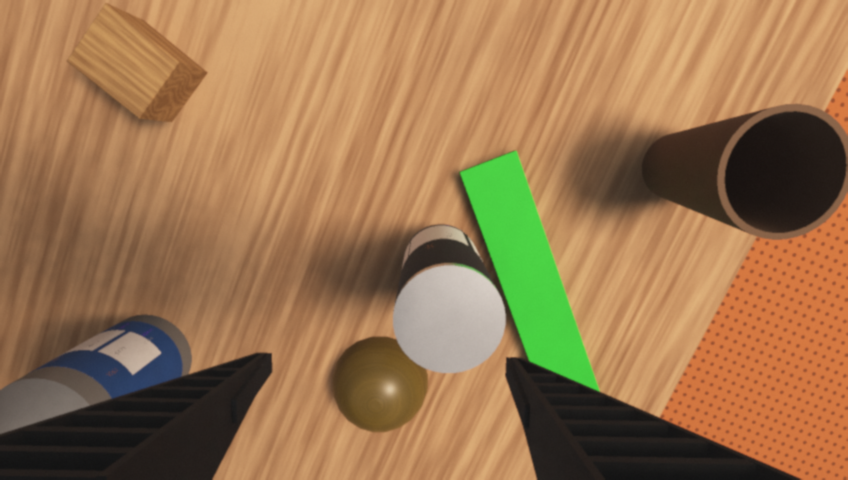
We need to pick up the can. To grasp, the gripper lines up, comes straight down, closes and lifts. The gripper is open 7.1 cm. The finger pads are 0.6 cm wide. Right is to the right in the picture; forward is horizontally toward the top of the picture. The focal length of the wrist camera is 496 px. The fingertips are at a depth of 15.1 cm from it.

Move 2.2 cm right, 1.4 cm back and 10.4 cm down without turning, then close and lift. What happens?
It's held firmly, and lifts cleanly.

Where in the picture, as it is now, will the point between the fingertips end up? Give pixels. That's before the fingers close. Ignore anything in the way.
(446, 305)

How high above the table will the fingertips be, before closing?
11.0 cm

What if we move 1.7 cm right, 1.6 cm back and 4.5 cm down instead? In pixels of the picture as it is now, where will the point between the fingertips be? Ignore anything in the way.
(440, 353)

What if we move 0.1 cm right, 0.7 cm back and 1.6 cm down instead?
(394, 364)

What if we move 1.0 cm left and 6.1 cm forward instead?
(351, 160)

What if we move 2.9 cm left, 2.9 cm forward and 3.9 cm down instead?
(317, 246)

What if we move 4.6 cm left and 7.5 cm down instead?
(299, 294)

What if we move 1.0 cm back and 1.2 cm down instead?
(391, 377)

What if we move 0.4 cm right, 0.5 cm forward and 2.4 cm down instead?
(404, 321)
